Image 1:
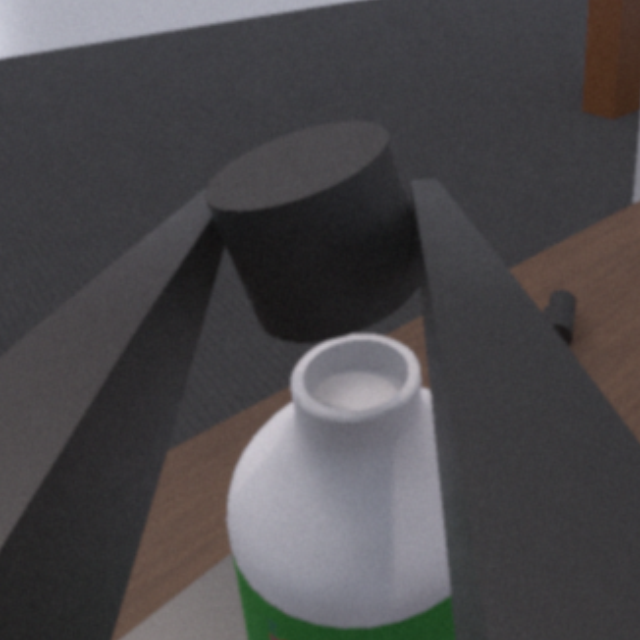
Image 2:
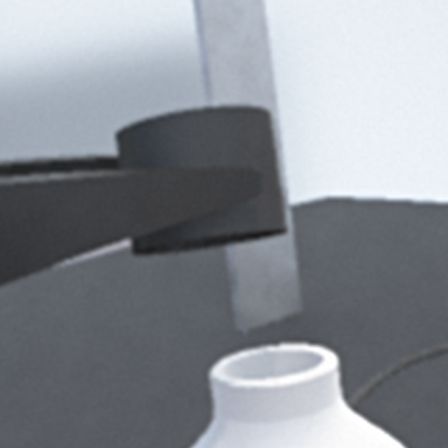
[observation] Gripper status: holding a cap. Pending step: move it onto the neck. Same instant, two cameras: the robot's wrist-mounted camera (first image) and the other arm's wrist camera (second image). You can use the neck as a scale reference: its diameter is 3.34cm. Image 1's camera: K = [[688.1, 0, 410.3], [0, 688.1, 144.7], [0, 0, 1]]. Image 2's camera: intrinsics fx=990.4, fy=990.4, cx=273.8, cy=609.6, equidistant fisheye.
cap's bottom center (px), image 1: (342,284)
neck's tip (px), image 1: (356,372)
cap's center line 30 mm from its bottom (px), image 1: (299,167)
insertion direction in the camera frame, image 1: [0.03, 0.93, 0.36]
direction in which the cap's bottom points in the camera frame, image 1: [0.27, 0.89, 0.36]
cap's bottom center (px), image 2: (210,243)
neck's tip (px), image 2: (272,363)
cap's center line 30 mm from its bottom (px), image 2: (193,129)
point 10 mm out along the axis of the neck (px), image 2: (268,327)
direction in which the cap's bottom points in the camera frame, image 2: [0.14, 0.94, 0.30]
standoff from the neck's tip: 34 mm
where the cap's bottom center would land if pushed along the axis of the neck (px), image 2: (228,369)
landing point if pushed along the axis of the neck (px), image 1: (352,405)
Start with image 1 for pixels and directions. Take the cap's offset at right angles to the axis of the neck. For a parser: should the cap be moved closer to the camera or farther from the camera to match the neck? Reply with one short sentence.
It should be moved farther from the camera.
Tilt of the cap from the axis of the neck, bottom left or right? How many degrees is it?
right, 13°
